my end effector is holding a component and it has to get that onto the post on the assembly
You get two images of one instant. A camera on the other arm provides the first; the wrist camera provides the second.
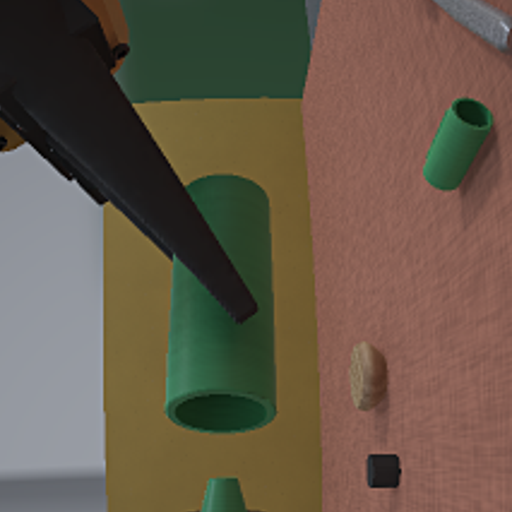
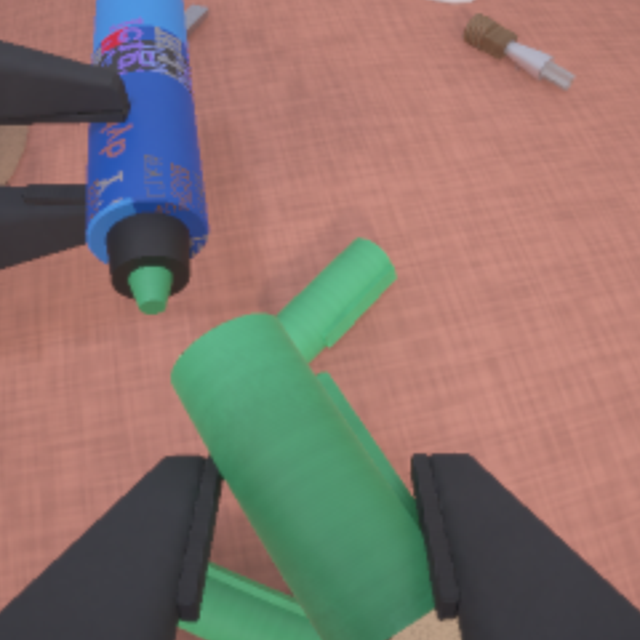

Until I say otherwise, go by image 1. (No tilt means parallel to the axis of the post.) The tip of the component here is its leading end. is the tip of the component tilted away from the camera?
no
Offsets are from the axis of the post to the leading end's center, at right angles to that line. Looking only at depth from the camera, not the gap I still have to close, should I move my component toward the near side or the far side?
Toward the near side.
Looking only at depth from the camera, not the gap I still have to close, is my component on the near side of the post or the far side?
It's on the far side.
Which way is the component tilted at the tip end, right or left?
Left
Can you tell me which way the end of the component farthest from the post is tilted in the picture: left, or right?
Right
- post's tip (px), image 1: (223, 478)
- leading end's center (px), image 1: (220, 414)
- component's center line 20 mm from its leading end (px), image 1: (222, 315)
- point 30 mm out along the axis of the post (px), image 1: (219, 287)
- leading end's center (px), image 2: (225, 353)
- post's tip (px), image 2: (152, 307)
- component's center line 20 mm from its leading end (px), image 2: (292, 461)
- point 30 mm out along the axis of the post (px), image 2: (169, 486)
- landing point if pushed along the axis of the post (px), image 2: (217, 295)
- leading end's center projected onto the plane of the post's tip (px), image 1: (222, 474)
